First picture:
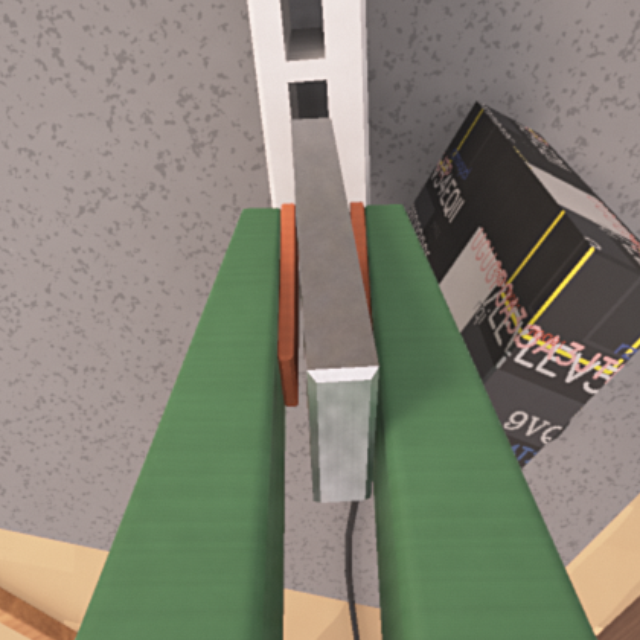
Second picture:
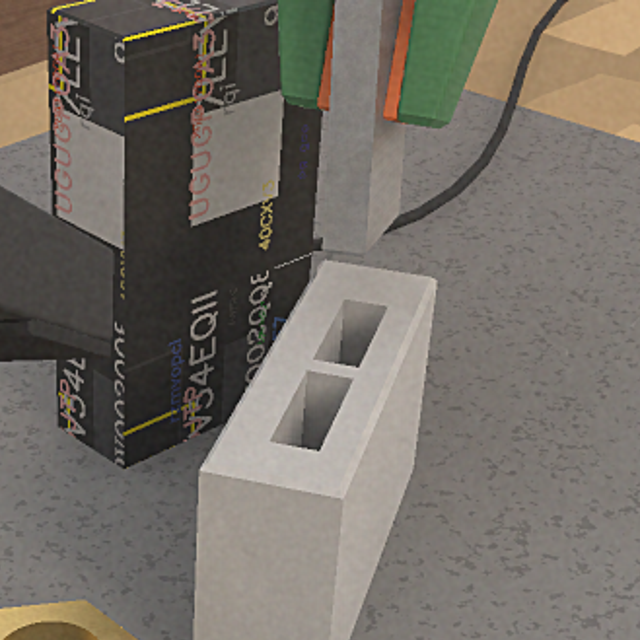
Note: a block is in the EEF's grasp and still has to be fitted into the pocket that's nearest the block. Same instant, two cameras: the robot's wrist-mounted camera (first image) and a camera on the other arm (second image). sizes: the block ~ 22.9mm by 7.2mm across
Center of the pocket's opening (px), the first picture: (311, 139)
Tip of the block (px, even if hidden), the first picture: (312, 175)
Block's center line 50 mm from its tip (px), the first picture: (333, 357)
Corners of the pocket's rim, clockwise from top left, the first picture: (287, 82), (327, 79), (333, 190), (297, 192)
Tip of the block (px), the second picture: (361, 236)
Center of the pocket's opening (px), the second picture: (351, 332)
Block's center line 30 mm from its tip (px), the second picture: (373, 53)
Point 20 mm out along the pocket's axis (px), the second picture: (361, 224)
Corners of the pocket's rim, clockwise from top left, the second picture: (344, 299), (388, 306), (359, 367), (312, 359)
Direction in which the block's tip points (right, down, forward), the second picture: [-0.02, 0.88, 0.47]
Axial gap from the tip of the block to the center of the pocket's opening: 17.3 mm
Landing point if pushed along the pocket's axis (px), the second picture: (352, 328)
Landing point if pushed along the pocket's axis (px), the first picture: (312, 145)
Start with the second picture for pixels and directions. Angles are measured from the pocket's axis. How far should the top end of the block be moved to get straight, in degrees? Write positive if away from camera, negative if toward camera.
-7°
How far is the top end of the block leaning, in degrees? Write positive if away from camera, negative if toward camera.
+7°
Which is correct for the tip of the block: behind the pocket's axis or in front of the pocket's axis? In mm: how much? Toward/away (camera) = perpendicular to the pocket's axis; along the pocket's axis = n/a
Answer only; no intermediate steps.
Behind, 1.4 mm
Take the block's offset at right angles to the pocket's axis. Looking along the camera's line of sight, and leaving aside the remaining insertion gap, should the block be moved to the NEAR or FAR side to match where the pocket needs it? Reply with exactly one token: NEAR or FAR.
NEAR
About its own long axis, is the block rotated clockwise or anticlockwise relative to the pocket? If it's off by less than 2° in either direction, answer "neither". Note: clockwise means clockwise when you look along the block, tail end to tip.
Clockwise
